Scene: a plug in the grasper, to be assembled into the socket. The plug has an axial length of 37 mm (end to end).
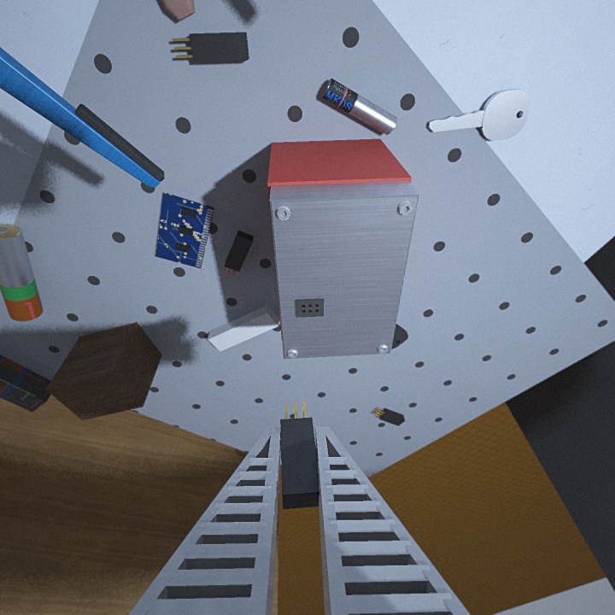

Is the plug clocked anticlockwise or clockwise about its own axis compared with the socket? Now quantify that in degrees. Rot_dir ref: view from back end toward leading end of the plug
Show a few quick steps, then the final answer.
Across its leading end, its midline runs from (284,406) to (305,405)
Matched to the socket, that would run from (284,406) to (305,404)
So it's rolled about 2° clockwise
Answer: Clockwise, 2 degrees

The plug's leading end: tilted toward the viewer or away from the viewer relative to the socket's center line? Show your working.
Leading end at (295,405)
30 mm back along its center line: (300,479)
If it were straight, that would be at (297,483)
The difference has a component of 3.8 px toward the viewer
At about 1.49 px/mm, that's 3.8 / 1.49 = 2.6 mm
Its back end leans asin(2.6 / 30) = 5° that way, so its leading end points away from the viewer
Answer: Away

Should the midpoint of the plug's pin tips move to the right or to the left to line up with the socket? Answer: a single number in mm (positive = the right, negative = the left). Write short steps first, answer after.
Leading end at (295,405), socket at (309,308)
Gap along the axis ≈ 60.4 mm
Pushed straight in, it lands at (292,308)
Its miss has a component of 17.6 px to the left
Scale that way ≈ 1.92 px/mm
Offset = 17.6 / 1.92 = 9.2 mm
Answer: 9.2

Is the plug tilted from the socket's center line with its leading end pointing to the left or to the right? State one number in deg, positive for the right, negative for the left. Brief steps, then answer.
Leading end at (295,405)
30 mm back along its center line: (300,479)
If it were straight, that would be at (297,483)
The difference has a component of 3.2 px to the right
At about 3.13 px/mm, that's 3.2 / 3.13 = 1.0 mm
Its back end leans asin(1.0 / 30) = 2° that way, so its leading end points to the left
Answer: -2
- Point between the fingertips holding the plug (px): (298,434)
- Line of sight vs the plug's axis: 49 degrees
